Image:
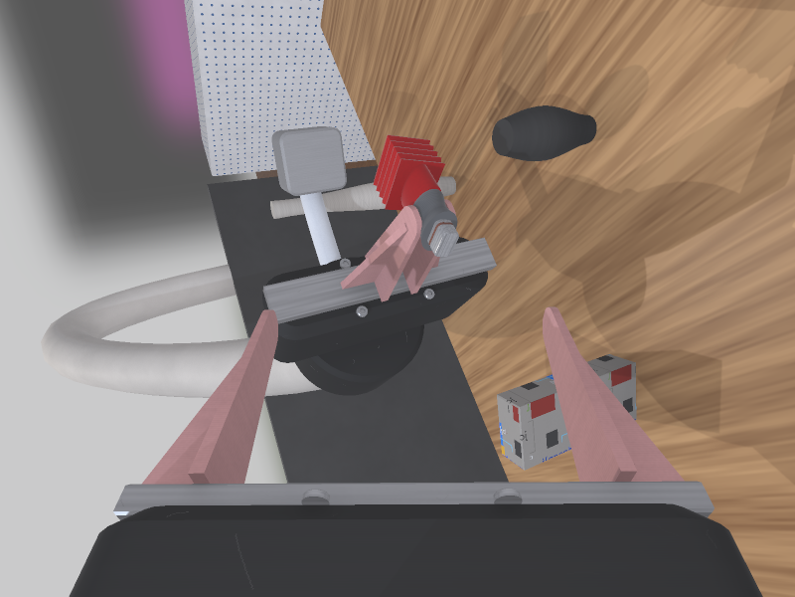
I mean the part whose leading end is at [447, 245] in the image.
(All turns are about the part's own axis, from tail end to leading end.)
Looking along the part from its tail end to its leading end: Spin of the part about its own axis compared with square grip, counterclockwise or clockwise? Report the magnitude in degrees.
Counterclockwise, 9°

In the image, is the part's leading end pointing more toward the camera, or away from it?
Toward

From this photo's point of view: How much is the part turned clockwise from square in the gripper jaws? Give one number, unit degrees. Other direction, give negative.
9

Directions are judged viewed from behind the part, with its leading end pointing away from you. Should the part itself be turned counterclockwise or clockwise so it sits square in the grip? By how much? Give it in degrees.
Clockwise, 9°
